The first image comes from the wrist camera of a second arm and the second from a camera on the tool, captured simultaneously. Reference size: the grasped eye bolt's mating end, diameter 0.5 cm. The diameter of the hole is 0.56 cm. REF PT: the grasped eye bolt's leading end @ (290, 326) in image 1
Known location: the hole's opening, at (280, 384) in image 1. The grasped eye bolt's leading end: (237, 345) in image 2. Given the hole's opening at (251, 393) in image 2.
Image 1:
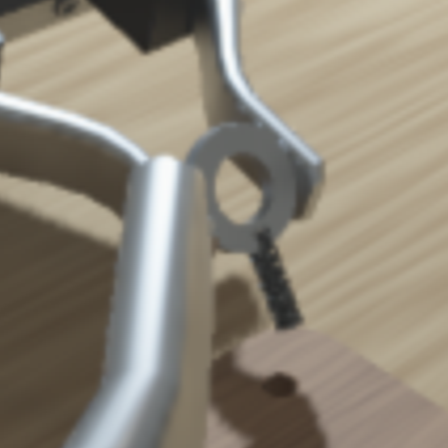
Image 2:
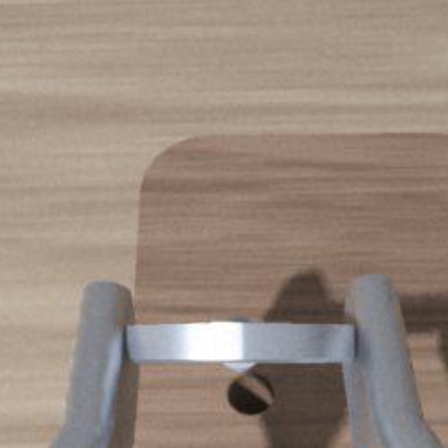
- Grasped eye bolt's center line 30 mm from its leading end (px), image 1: (222, 144)
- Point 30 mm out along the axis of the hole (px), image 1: (284, 228)
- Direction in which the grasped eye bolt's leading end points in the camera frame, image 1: [0.32, 0.90, 0.30]
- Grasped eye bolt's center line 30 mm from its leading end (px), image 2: (242, 343)
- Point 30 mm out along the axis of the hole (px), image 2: (250, 250)
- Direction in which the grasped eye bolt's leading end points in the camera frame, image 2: [-0.04, -0.03, 1.00]
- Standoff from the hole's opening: 11.3 mm
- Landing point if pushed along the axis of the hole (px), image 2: (238, 390)
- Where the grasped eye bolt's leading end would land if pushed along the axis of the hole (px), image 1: (288, 381)

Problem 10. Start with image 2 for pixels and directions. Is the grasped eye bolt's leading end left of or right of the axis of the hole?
Left

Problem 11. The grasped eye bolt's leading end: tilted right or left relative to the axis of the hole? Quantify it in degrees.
Left, 1°

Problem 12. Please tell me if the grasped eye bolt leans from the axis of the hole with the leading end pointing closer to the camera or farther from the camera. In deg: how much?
Farther, 29°

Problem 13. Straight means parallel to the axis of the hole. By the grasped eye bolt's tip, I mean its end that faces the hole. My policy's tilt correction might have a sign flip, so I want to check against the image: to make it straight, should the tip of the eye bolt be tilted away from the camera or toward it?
The tip should be tilted toward the camera.

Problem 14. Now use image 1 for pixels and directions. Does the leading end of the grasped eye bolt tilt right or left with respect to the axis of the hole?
Right

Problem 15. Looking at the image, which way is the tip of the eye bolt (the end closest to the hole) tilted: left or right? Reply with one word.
right
